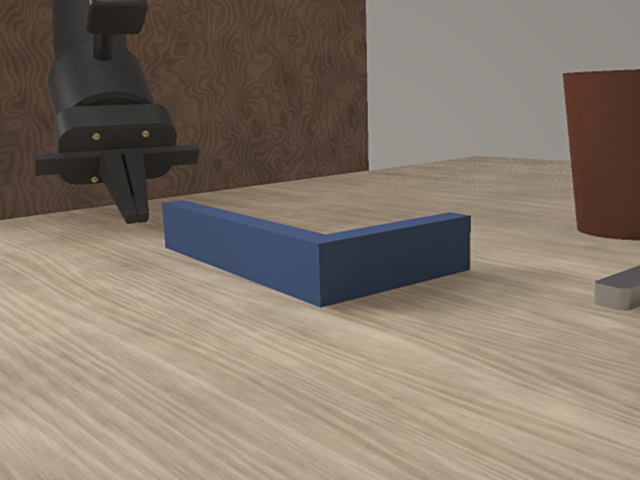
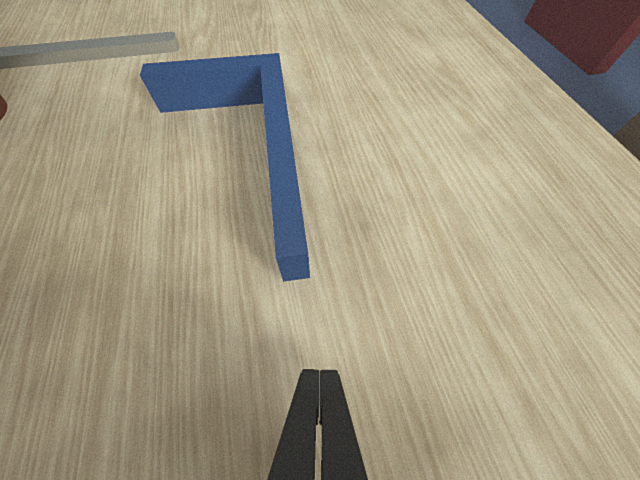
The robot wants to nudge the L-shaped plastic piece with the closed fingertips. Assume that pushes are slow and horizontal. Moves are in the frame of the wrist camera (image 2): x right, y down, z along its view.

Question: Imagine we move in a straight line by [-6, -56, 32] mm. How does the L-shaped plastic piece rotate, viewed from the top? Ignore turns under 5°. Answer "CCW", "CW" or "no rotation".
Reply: no rotation
